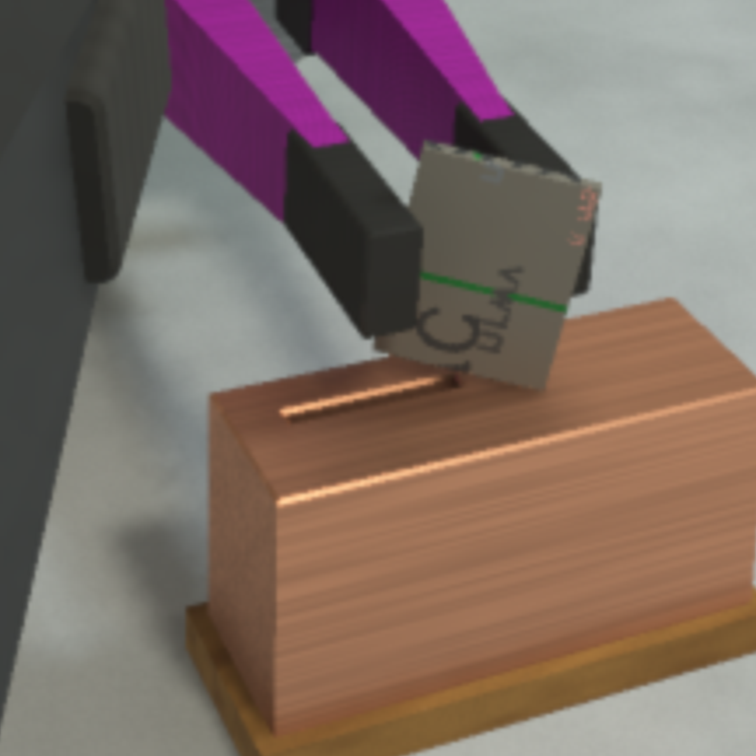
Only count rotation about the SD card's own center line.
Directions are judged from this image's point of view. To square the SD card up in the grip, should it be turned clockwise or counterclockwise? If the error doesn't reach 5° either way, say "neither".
counterclockwise
